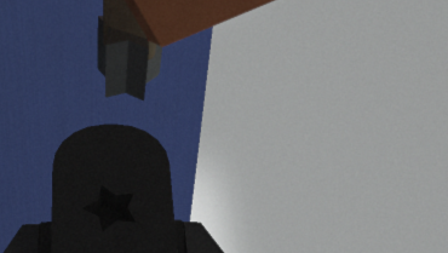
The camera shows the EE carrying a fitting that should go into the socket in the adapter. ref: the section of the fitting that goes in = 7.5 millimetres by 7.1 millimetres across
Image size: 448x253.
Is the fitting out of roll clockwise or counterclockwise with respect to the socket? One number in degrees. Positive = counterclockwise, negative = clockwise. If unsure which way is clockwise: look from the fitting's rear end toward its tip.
-26
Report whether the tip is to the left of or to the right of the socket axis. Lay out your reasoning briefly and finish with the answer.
Tip at (127, 80), socket at (111, 207)
Gap along the axis ≈ 27.5 mm
Pushed straight in, it lands at (119, 209)
Its miss has a component of 8.2 px right
Scale that way ≈ 6.39 px/mm
Offset = 8.2 / 6.39 = 1.3 mm
Answer: right
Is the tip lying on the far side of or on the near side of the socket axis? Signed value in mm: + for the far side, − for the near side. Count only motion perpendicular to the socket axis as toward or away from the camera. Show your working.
Tip at (127, 80), socket at (111, 207)
Gap along the axis ≈ 27.5 mm
Pushed straight in, it lands at (119, 209)
Its miss has a component of 1.6 px to the near side
Scale that way ≈ 5.31 px/mm
Offset = 1.6 / 5.31 = 0.3 mm
Answer: -0.3
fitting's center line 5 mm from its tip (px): (129, 47)
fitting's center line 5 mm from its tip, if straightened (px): (129, 47)
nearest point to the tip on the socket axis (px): (116, 78)
